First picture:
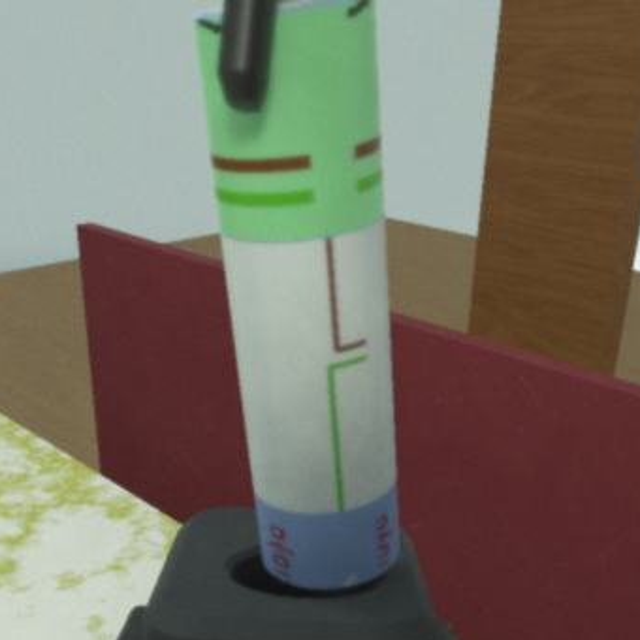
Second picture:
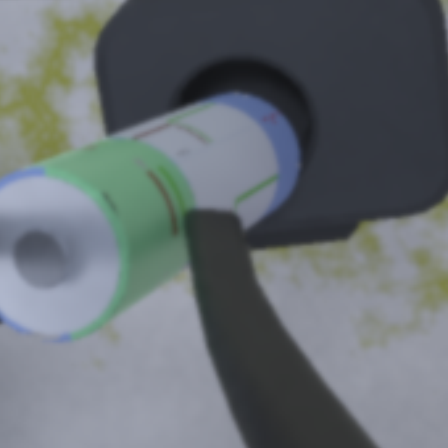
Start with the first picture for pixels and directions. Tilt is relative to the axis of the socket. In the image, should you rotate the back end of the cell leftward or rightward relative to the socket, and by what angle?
Rightward, 7°
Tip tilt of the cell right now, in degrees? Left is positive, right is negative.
-7°
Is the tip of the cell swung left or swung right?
It's swung right.
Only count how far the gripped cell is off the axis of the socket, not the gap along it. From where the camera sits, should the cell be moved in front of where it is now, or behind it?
behind
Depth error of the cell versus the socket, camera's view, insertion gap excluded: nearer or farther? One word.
nearer
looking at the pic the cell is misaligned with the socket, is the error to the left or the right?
to the right
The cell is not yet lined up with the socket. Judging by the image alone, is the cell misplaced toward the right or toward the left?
Toward the right
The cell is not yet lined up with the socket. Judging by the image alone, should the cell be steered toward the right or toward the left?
Toward the left
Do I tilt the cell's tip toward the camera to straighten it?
Yes.
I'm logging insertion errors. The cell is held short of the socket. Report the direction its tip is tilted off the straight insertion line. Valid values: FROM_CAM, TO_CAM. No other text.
FROM_CAM
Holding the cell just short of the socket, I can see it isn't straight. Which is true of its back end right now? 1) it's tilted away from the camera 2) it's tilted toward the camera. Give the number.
2
